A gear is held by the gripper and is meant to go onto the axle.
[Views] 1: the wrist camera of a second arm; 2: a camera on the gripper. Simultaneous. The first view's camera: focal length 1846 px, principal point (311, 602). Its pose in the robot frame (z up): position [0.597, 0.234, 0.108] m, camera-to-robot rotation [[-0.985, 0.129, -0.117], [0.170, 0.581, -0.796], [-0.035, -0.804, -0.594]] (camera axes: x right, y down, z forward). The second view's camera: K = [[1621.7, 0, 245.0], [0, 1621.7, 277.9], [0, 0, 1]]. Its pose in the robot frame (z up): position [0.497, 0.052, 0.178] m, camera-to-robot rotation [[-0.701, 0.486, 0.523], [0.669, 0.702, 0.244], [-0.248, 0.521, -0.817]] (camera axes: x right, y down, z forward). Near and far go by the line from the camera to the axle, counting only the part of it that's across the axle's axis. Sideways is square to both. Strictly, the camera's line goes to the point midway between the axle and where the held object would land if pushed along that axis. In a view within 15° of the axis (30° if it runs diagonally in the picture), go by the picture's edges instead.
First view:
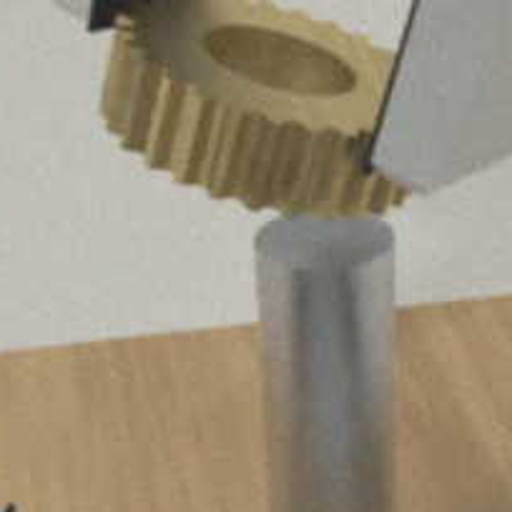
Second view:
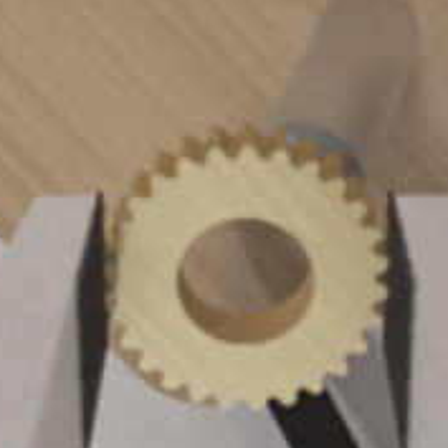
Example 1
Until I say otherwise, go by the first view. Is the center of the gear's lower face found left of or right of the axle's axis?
Left

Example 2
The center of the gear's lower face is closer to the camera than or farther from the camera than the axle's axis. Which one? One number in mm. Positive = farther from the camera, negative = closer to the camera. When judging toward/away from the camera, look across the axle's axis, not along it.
-1

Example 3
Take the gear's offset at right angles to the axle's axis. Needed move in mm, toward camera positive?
-1 mm
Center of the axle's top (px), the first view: (324, 238)
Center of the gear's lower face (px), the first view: (257, 143)
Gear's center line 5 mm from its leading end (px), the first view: (272, 87)
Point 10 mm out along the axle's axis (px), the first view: (320, 127)
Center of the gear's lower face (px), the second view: (245, 253)
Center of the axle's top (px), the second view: (303, 176)
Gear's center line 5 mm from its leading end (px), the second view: (245, 272)
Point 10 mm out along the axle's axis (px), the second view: (280, 226)
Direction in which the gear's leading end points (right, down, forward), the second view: [0.00, -0.39, 0.92]
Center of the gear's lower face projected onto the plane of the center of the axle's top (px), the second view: (268, 206)
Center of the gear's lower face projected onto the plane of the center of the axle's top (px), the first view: (263, 246)

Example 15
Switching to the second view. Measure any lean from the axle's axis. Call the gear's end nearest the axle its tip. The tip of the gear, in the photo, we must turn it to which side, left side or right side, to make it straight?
right

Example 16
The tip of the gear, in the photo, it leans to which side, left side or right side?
left
